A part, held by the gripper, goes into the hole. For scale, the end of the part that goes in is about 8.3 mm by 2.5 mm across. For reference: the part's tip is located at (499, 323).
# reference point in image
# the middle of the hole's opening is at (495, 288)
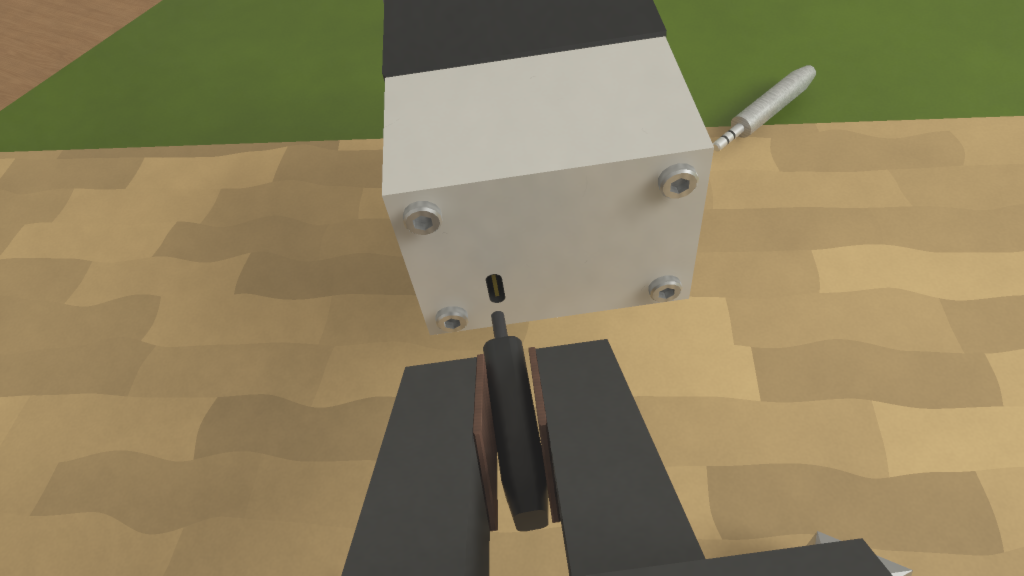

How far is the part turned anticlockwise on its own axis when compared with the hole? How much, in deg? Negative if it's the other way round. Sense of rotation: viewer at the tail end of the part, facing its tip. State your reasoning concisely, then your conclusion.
Across its tip, its midline runs from (492, 324) to (505, 322)
Matched to the hole, that would run from (492, 324) to (505, 322)
So it's rolled about 0°
Final answer: 0
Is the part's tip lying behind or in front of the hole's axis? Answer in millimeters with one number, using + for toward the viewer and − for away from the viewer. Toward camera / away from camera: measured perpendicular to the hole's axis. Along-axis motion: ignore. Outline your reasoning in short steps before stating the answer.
Tip at (499, 323), hole at (495, 288)
Gap along the axis ≈ 4.9 mm
Pushed straight in, it lands at (496, 303)
Its miss has a component of 14.5 px away from the viewer
Scale that way ≈ 3.18 px/mm
Offset = 14.5 / 3.18 = 4.6 mm
Final answer: -4.6
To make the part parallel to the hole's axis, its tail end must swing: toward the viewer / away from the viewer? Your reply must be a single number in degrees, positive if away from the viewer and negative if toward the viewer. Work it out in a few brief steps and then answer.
If it were straight, the part would be seen about 54° from end-on
It's seen about 52° from end-on
Its tail end leans 54 - 52 = 2° toward the viewer, so its tip points away from the viewer
Final answer: +2
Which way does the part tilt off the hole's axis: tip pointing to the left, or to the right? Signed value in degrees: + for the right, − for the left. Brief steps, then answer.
Tip at (499, 323)
30 mm back along its center line: (522, 465)
If it were straight, that would be at (515, 469)
The difference has a component of 7.6 px to the right
At about 6.07 px/mm, that's 7.6 / 6.07 = 1.3 mm
Its tail end leans asin(1.3 / 30) = 2° that way, so its tip points to the left
Final answer: -2
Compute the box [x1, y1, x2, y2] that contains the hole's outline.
[485, 274, 505, 302]
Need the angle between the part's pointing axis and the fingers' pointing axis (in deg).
32
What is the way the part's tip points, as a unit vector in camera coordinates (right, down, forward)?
[-0.14, -0.74, 0.65]
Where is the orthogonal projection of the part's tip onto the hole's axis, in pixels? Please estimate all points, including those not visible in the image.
(497, 309)
